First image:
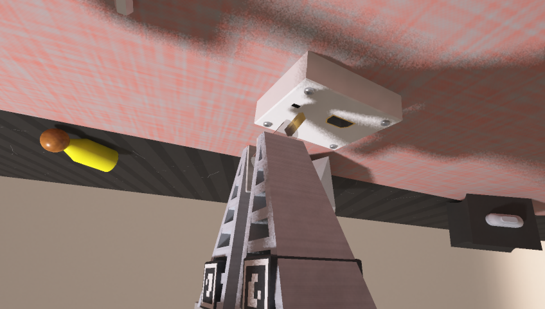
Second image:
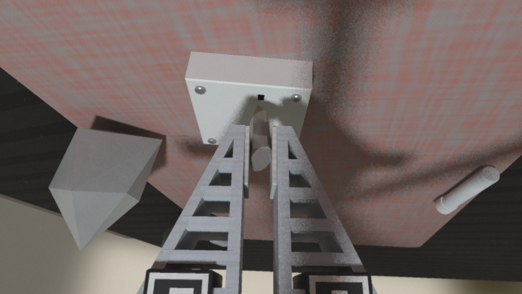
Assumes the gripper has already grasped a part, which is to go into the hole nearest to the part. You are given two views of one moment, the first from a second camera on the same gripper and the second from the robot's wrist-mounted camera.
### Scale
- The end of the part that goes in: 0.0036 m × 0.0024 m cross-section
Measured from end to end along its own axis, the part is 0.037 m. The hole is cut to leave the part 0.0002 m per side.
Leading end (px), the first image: [302, 115]
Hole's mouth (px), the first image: [295, 105]
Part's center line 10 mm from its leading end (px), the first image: [292, 127]
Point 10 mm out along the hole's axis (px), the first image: [294, 125]
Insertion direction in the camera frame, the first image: [0.11, -0.93, 0.36]
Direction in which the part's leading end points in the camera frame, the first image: [0.51, -0.62, 0.60]
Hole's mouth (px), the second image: [261, 97]
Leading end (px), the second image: [258, 109]
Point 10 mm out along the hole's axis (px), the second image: [258, 118]
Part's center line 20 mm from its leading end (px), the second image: [259, 132]
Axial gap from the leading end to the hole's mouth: 3.2 mm
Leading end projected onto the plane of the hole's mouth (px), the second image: [258, 103]
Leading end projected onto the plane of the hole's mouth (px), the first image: [302, 109]
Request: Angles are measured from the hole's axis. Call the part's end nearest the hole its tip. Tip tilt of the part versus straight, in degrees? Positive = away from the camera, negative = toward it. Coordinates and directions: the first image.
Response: +23.0°
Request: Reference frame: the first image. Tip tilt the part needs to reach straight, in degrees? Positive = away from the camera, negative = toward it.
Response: -23.0°
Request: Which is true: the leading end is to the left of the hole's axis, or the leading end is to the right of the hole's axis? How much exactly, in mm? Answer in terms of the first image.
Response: 3.4 mm right
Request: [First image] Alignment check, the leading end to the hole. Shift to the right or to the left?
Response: Left
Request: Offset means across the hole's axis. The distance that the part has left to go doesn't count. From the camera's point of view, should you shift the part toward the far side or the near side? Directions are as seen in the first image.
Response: The near side
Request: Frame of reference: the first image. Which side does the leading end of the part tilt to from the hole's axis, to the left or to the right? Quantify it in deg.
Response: 24.4 deg right
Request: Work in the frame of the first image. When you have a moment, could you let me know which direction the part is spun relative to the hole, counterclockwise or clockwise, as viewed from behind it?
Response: Clockwise
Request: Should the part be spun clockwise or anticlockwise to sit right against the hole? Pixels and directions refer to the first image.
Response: anticlockwise
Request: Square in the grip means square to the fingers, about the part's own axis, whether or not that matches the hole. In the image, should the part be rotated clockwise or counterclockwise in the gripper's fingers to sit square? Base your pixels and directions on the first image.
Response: counterclockwise
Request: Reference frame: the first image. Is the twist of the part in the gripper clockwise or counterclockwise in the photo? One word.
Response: clockwise
